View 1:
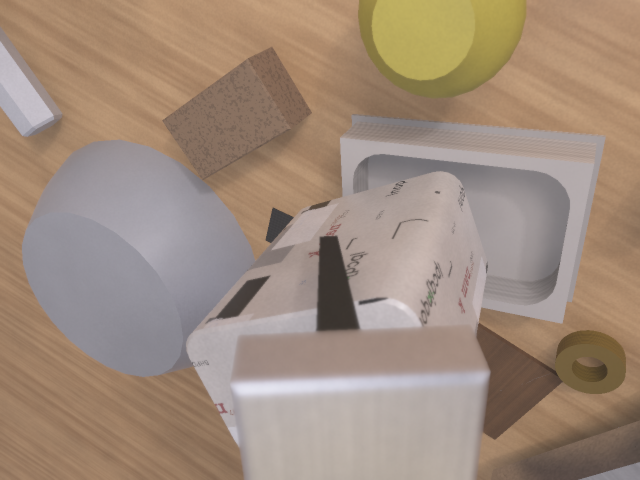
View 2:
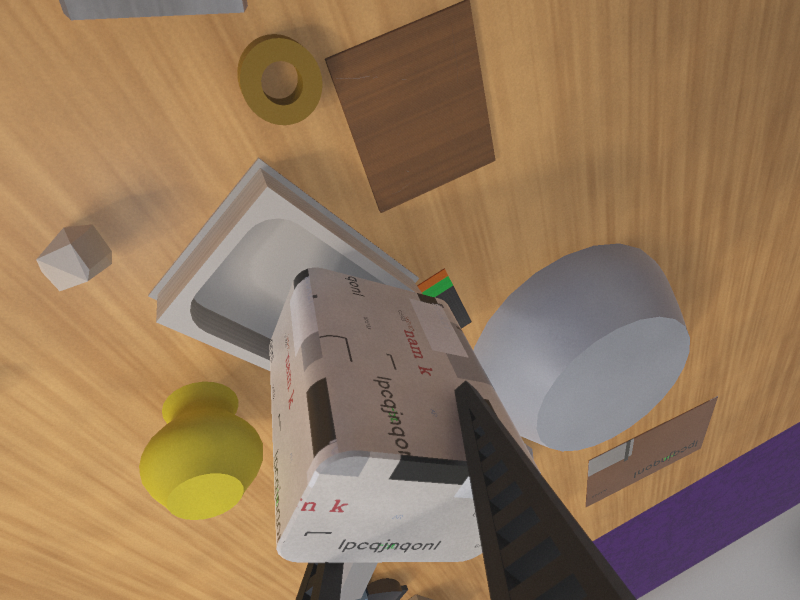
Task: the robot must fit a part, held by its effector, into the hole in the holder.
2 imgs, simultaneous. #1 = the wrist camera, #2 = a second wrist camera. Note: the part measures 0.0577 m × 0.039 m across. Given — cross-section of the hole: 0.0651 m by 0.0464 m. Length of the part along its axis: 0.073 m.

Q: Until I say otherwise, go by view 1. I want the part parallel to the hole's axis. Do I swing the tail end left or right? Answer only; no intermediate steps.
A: Left

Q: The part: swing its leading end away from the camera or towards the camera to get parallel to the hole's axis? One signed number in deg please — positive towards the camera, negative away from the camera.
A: 6.0

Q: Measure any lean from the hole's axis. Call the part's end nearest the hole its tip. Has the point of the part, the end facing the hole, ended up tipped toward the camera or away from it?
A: Away from it

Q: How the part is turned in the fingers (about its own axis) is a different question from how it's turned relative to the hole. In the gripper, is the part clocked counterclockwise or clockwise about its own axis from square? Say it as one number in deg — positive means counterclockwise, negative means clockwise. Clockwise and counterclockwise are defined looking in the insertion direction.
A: 21.1

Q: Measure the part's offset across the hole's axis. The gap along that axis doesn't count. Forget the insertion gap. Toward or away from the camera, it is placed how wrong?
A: Too far away from the camera

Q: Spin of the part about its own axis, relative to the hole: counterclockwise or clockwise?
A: Counterclockwise

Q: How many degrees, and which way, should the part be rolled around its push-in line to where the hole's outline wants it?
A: 21.1° clockwise.
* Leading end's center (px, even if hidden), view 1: (388, 243)
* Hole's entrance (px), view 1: (451, 230)
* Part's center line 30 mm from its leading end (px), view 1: (364, 290)
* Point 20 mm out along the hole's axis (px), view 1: (435, 264)
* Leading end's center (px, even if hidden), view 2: (361, 328)
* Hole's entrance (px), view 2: (306, 310)
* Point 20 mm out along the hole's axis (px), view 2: (319, 347)
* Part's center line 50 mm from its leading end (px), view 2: (393, 439)
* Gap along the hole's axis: 3.8 mm
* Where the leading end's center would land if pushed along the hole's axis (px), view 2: (358, 321)
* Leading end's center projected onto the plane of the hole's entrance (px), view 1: (391, 237)
